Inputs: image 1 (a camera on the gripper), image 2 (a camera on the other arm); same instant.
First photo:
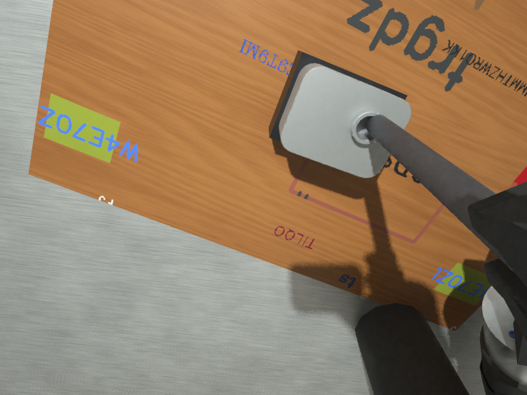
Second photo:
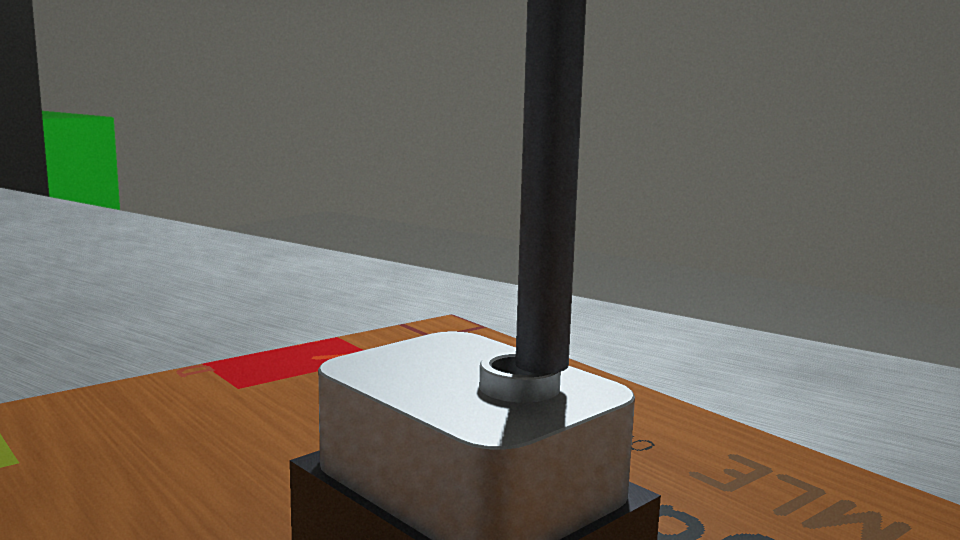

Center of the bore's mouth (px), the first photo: [368, 128]
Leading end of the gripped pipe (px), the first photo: [377, 125]
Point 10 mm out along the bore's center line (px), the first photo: [373, 132]
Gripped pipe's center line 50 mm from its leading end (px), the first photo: [410, 152]
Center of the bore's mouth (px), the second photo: [520, 363]
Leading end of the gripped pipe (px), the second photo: [541, 364]
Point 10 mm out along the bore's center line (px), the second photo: [521, 325]
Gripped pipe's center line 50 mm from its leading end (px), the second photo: [550, 163]
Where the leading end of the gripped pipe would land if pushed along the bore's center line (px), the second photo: [541, 365]
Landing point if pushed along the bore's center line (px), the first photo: [377, 125]
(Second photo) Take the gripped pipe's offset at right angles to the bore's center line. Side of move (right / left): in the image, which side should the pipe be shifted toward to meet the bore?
Left
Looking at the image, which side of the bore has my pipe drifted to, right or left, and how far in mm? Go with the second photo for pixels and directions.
Right, 5.4 mm
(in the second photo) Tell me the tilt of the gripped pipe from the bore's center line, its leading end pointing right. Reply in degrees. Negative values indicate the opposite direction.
0
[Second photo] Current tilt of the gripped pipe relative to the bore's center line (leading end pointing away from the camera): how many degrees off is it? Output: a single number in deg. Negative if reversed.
1
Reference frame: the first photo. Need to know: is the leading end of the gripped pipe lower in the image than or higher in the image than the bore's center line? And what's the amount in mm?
Higher, 1.9 mm
